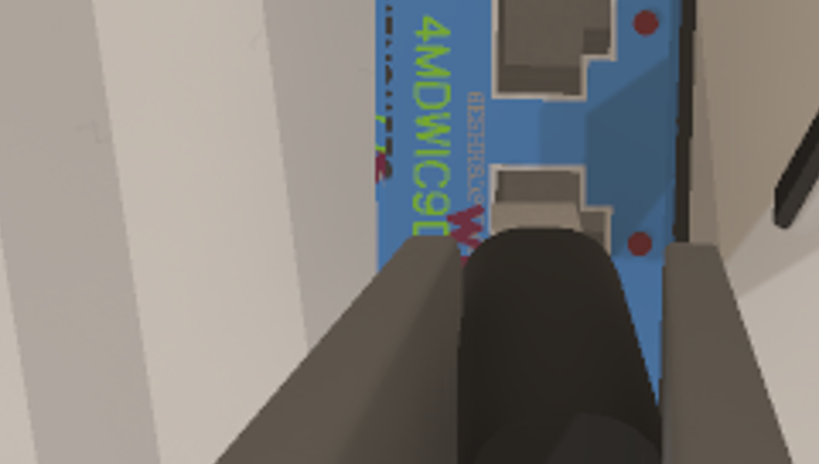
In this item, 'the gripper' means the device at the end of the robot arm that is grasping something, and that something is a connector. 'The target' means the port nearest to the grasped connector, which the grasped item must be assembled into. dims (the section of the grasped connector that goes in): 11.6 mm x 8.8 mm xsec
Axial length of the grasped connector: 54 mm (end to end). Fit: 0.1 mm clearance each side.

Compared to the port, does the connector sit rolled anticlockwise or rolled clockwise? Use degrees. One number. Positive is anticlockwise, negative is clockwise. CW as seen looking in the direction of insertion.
0
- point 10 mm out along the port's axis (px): (533, 272)
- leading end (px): (531, 273)
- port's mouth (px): (536, 241)
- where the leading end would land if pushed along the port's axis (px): (533, 252)
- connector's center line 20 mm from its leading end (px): (541, 348)

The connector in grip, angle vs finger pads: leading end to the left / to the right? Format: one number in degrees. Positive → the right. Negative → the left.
-5

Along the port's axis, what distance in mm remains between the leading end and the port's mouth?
Unclear when looking along the axis: roughly 0 to 10 mm. A look from the side would settle it.
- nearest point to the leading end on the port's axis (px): (534, 261)

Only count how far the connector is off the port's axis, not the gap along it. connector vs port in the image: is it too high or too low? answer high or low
low

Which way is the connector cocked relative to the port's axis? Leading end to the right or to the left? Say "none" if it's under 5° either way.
none

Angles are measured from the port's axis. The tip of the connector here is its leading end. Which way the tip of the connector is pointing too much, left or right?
It points too much to the left.

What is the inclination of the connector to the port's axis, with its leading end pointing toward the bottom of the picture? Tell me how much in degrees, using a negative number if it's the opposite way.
0
